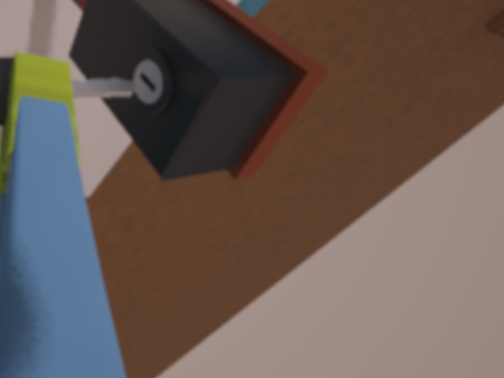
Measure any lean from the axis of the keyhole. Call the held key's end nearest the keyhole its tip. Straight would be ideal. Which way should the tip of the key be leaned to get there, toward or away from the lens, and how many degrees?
Away from the lens, 7°
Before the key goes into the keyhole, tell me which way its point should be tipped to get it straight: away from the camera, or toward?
Away
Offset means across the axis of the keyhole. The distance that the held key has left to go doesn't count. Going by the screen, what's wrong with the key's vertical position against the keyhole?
It's low
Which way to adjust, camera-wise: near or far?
Far.
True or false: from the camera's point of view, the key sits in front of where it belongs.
True
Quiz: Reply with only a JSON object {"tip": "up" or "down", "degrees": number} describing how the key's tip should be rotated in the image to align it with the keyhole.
{"tip": "up", "degrees": 2}
